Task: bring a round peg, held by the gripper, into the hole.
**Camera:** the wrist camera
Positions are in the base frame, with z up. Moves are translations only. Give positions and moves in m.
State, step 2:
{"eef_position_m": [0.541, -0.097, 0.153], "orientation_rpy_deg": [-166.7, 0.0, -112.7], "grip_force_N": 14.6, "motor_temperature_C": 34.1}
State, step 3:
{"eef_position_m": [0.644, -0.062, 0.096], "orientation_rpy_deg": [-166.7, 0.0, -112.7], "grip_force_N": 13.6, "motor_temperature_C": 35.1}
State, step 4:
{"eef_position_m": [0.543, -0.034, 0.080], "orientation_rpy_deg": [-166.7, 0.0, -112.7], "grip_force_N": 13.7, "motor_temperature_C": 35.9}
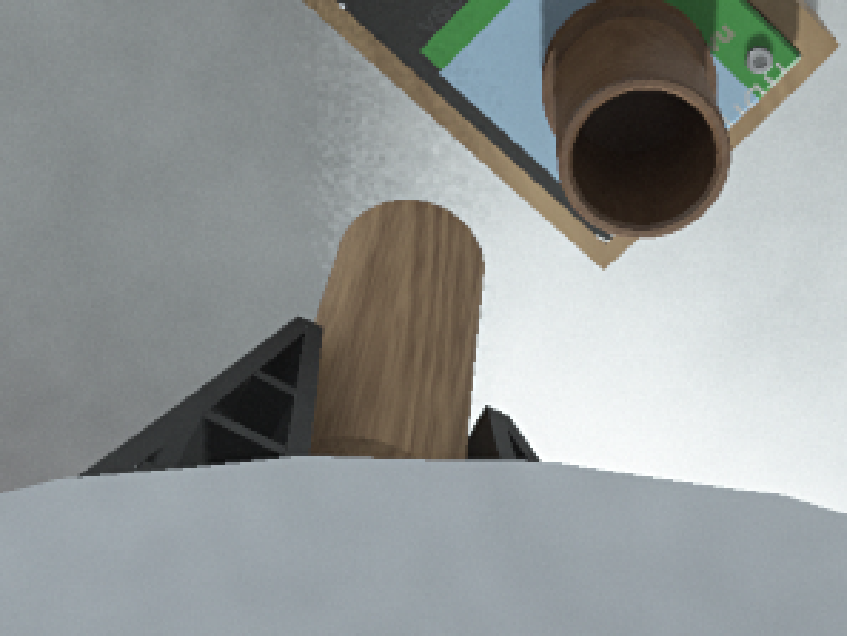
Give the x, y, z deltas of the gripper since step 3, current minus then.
[-0.101, 0.028, -0.016]
